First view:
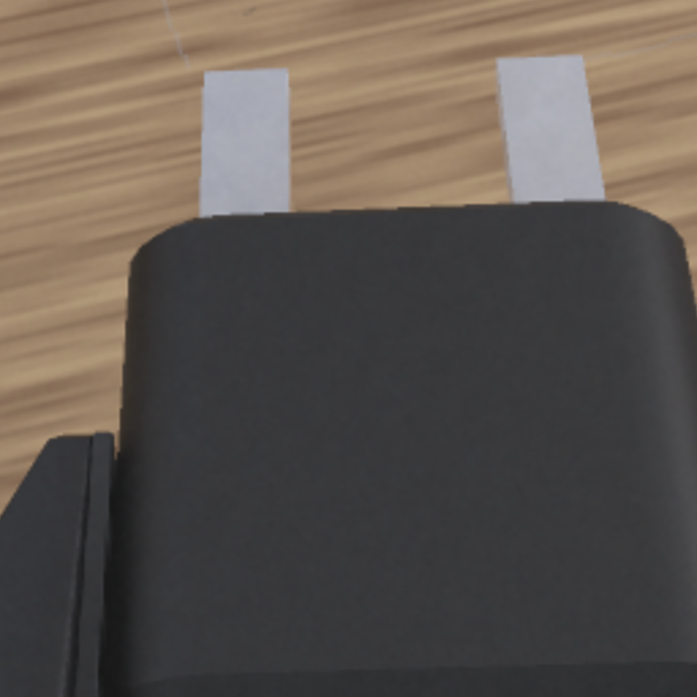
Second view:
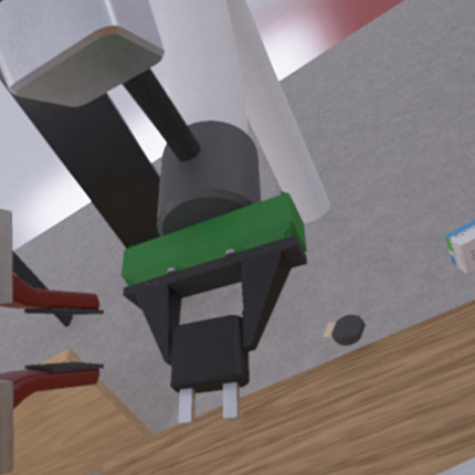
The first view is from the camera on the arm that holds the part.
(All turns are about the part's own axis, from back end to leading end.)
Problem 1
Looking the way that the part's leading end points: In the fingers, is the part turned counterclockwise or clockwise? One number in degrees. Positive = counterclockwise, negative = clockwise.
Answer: 4
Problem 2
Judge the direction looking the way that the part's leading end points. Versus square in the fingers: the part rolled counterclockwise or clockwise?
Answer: Counterclockwise
